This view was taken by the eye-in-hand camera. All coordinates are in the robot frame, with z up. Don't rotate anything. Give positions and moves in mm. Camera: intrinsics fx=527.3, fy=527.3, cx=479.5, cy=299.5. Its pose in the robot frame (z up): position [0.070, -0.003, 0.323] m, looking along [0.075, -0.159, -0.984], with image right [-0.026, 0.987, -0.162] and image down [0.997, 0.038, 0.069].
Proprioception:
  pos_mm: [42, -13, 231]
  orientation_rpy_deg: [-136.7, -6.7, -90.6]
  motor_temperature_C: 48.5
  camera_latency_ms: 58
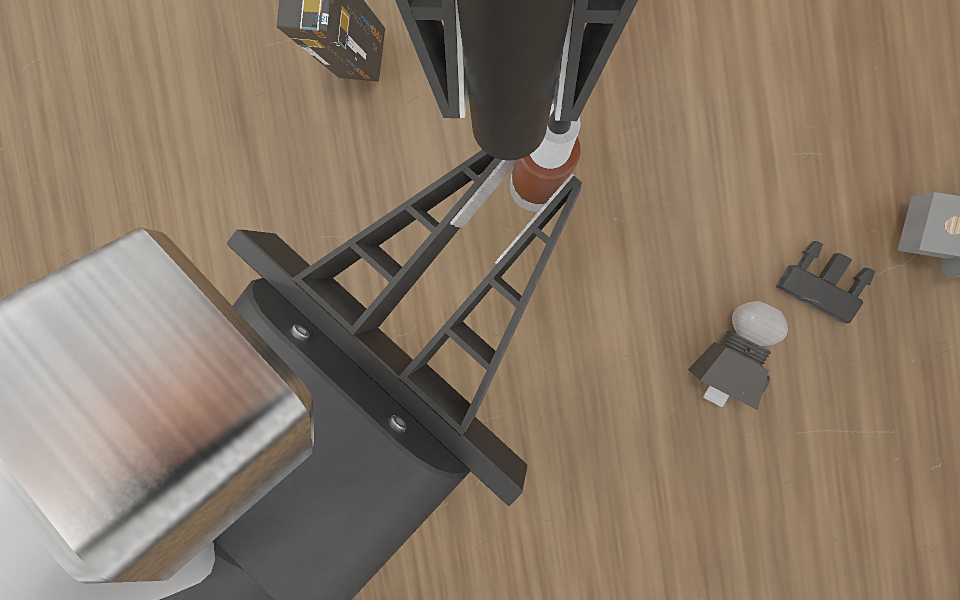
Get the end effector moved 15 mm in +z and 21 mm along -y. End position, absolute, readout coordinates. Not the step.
[42, -34, 246]

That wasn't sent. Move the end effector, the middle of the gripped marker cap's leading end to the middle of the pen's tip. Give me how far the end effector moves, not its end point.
[-5, 11, -3]
